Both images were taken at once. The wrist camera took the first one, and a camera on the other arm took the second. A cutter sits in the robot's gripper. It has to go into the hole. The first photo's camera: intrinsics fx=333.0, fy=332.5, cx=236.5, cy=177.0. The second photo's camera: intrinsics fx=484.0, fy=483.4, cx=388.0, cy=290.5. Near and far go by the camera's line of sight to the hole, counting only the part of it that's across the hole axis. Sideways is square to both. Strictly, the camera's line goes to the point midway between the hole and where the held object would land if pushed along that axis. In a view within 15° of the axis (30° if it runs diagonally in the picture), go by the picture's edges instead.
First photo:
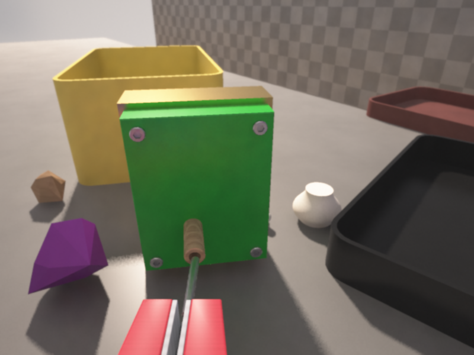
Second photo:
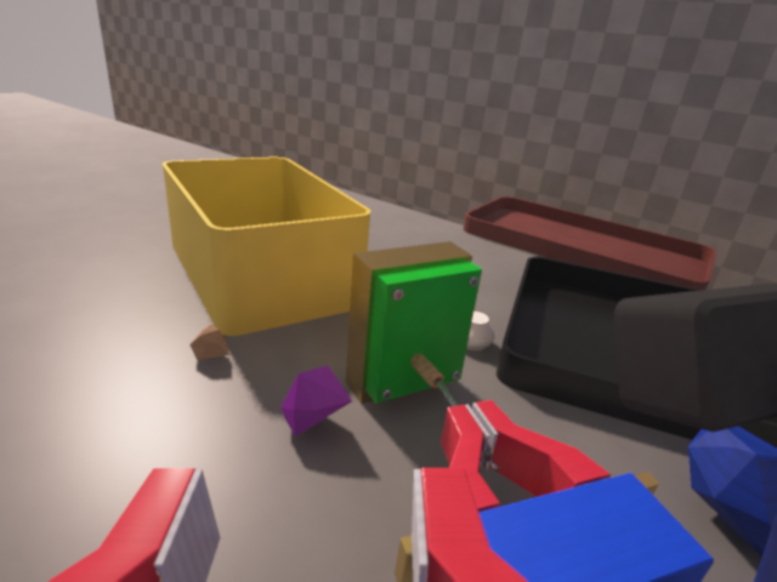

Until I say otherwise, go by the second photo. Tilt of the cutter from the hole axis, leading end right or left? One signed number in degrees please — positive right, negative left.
+7

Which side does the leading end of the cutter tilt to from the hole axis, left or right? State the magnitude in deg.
Right, 7°
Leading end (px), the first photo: [195, 259]
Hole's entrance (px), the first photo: [194, 256]
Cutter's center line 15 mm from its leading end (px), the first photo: [190, 291]
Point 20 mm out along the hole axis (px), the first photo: [197, 299]
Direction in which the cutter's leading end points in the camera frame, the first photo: [0.00, -0.48, 0.88]
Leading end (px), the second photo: [439, 383]
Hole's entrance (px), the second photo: [437, 381]
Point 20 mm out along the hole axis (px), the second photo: [461, 407]
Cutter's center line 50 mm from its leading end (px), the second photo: [491, 460]
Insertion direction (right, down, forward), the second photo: [-0.47, -0.44, 0.76]
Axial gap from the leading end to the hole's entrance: 1.3 mm
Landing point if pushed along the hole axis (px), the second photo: [437, 381]
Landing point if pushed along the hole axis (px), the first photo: [195, 256]

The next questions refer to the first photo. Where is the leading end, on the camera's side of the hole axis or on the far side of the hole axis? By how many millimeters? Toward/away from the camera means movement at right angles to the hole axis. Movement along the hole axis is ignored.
Camera's side, 0.1 mm
